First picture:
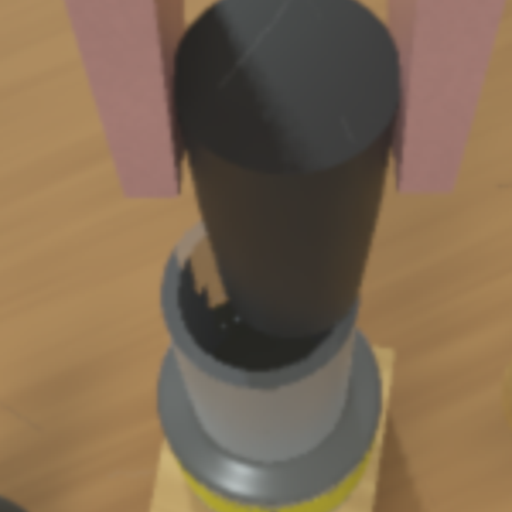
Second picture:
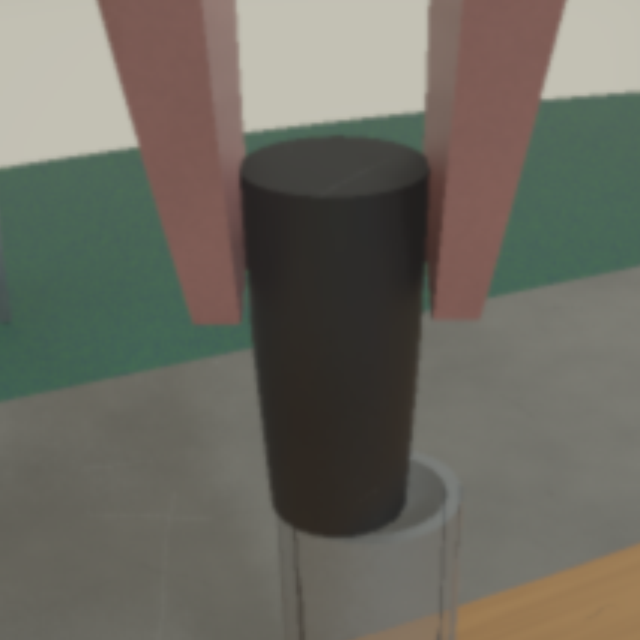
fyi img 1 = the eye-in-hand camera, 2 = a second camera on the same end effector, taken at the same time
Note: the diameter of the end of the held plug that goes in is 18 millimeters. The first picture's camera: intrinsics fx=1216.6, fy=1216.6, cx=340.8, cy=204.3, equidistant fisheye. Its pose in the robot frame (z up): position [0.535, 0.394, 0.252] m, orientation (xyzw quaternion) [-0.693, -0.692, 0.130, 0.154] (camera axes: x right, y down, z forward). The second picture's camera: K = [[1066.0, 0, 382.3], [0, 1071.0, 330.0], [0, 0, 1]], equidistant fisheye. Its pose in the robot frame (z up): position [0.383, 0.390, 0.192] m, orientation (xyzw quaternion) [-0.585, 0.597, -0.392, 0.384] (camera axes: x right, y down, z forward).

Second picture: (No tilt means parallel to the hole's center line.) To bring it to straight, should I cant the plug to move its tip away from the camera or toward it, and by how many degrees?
Tip toward the camera, 4°
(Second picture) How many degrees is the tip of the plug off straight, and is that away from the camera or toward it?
4°, away from the camera
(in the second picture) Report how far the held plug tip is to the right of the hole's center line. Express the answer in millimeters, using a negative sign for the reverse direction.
-4
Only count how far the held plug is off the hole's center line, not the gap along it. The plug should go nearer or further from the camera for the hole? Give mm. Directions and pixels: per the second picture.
Further, 2 mm.
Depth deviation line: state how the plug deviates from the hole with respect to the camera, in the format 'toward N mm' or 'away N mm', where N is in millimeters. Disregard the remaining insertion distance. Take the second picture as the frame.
toward 2 mm
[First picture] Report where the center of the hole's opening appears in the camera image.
[260, 292]
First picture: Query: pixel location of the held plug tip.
[291, 271]
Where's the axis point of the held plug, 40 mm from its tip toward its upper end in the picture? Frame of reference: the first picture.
[286, 72]
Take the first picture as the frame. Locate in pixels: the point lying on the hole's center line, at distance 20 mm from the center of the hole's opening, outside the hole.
[253, 223]
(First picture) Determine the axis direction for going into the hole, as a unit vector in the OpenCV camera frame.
[-0.03, 0.39, 0.92]
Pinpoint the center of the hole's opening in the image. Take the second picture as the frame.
[369, 491]
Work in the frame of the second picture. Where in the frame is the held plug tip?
[338, 496]
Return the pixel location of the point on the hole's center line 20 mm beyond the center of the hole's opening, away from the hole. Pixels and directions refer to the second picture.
[368, 335]
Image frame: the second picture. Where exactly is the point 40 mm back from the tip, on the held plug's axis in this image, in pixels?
[334, 164]
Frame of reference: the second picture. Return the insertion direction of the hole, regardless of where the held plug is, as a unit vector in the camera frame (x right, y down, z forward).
[0.00, 0.92, 0.40]
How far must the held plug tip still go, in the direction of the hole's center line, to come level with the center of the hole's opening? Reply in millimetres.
1 mm
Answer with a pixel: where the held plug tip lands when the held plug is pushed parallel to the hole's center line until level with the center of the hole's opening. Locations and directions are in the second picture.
[338, 501]
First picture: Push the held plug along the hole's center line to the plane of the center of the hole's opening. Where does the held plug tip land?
[291, 273]
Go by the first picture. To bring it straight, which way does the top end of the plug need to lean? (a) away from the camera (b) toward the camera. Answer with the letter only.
b
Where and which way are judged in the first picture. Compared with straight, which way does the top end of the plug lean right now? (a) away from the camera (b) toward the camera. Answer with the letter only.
a
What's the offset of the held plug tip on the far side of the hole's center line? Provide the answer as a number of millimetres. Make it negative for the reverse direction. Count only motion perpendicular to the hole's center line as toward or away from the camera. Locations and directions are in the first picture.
+2
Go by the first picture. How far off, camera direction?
2 mm too far from the camera.
